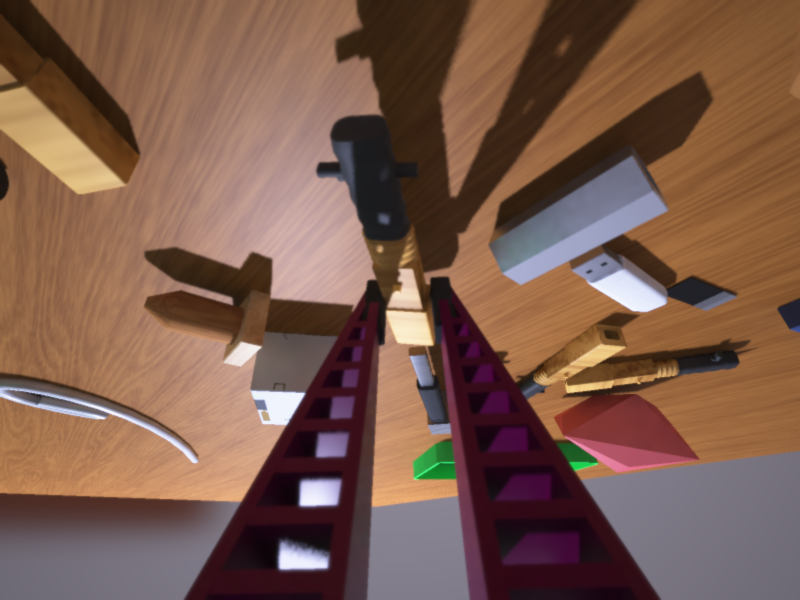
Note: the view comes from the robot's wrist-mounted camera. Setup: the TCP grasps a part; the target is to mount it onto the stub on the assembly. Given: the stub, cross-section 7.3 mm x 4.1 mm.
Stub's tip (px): (417, 351)
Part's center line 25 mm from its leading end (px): (406, 296)
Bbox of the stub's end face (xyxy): [408, 345, 426, 356]
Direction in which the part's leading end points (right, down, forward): [0.17, 0.52, 0.84]
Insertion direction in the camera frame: [0.17, 0.52, 0.84]
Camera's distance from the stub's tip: 16.4 cm
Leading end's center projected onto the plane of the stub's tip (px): (423, 353)

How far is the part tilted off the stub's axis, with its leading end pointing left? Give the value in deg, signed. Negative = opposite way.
0

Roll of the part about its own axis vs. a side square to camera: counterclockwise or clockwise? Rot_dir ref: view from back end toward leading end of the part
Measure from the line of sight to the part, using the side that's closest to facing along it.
Clockwise

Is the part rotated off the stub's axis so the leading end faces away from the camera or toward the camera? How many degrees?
0°

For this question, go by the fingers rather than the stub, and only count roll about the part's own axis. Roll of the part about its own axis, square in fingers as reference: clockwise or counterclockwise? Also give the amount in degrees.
10° clockwise

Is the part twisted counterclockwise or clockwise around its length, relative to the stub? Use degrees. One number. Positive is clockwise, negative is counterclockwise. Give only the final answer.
11

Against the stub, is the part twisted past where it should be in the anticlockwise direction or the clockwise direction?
clockwise

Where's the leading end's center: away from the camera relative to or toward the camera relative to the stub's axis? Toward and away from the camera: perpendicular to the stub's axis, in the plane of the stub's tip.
Toward
